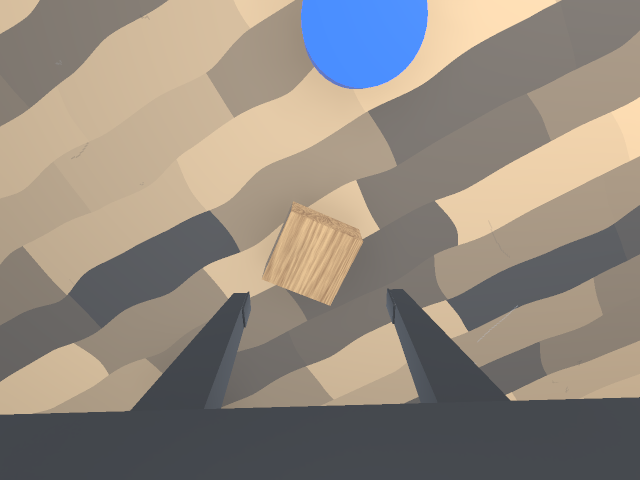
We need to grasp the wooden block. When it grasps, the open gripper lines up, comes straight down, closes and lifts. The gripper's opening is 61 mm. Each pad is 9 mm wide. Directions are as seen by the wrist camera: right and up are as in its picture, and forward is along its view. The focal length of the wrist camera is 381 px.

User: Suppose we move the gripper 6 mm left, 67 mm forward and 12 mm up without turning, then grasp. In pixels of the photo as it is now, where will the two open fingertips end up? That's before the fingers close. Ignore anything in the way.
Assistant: (259, 264) and (357, 262)

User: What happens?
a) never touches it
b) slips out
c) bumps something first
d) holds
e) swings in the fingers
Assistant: a

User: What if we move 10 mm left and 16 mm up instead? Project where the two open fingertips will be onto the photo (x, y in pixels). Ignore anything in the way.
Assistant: (228, 265) and (364, 261)

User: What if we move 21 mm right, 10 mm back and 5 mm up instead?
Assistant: (296, 292) and (440, 288)

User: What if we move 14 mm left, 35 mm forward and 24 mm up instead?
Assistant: (235, 246) and (348, 243)

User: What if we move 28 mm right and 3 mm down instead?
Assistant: (312, 308) and (448, 304)

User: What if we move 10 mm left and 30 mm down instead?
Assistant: (228, 366) and (364, 363)

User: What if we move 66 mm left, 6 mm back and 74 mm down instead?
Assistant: (95, 474) and (236, 470)
